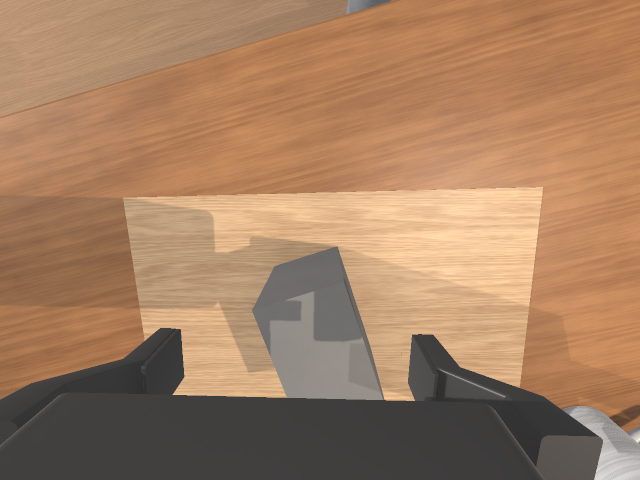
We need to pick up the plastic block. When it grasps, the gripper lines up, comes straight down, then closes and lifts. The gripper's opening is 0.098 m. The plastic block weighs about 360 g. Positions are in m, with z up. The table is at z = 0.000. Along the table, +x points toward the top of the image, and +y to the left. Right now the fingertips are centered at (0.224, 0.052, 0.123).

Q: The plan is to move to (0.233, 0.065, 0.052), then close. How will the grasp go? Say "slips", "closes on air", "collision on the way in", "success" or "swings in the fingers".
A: slips

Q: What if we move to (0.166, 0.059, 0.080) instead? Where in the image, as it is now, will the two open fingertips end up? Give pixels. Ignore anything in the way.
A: (210, 401) and (373, 405)

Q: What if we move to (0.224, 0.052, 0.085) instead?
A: (212, 315) and (391, 319)
